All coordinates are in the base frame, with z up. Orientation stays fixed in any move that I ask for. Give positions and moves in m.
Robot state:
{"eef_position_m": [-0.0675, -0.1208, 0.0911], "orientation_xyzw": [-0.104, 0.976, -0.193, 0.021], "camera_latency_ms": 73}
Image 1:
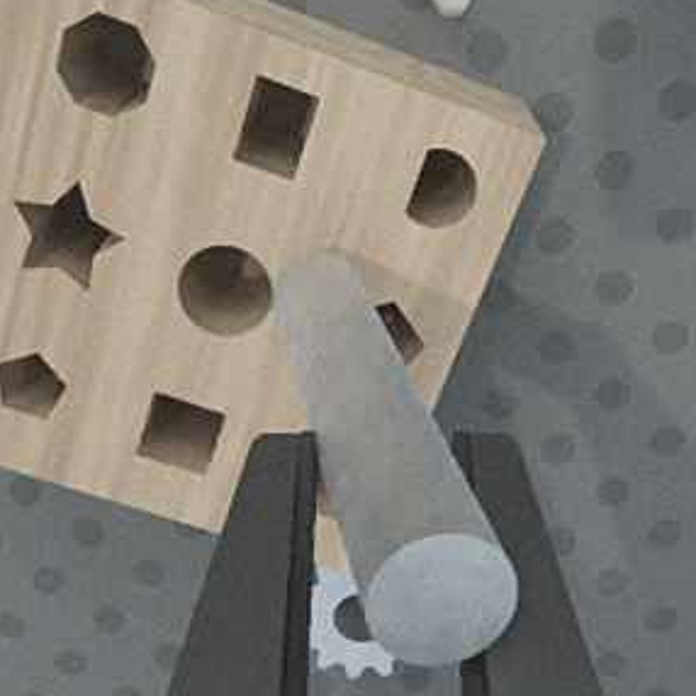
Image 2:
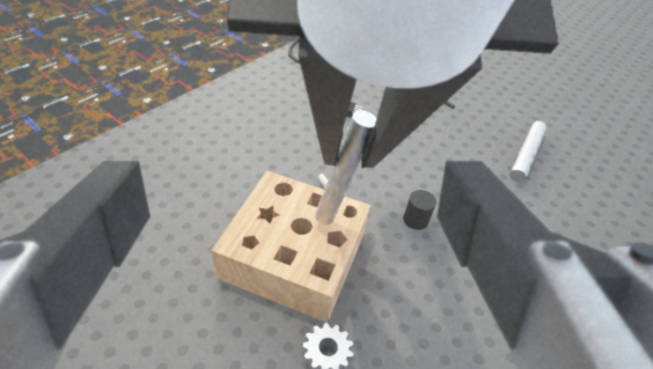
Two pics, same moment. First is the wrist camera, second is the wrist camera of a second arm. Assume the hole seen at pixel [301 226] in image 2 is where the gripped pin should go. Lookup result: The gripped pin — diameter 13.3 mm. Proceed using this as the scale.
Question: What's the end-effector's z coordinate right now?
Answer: 0.0911 m

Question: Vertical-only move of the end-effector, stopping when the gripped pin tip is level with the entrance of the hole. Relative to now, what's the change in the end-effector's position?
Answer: [0.0000, 0.0000, -0.0087]
